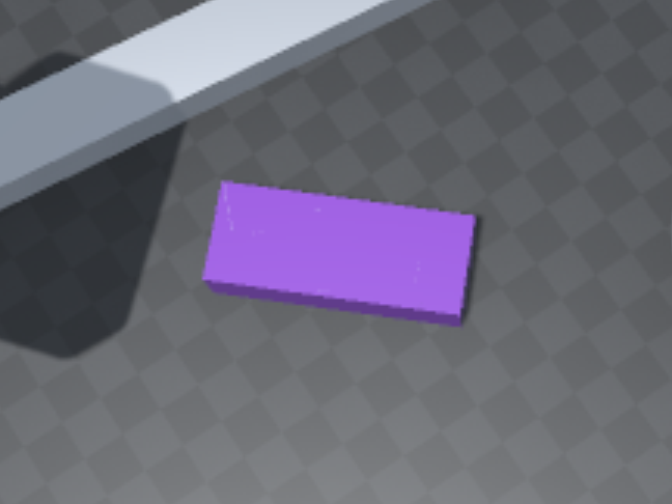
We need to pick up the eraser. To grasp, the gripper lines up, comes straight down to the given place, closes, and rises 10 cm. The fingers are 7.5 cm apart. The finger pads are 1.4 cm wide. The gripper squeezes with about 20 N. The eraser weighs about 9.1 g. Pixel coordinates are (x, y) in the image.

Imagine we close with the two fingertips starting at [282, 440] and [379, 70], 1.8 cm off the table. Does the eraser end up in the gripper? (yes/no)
no
